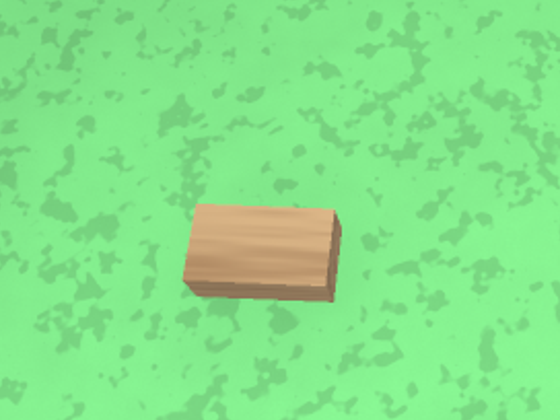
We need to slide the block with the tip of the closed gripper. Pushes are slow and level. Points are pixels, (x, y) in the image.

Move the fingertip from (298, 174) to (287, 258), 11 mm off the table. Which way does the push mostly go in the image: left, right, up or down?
down

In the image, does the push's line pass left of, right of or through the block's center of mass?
Right of it

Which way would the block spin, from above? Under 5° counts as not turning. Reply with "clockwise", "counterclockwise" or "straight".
clockwise
